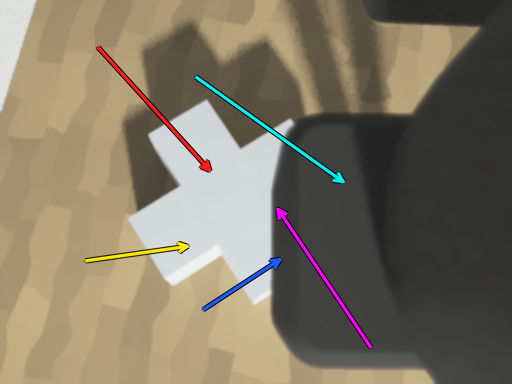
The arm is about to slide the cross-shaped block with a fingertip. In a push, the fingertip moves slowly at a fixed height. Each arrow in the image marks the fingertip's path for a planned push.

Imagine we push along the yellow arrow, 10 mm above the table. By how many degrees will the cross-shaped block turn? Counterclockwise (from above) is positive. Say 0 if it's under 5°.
16
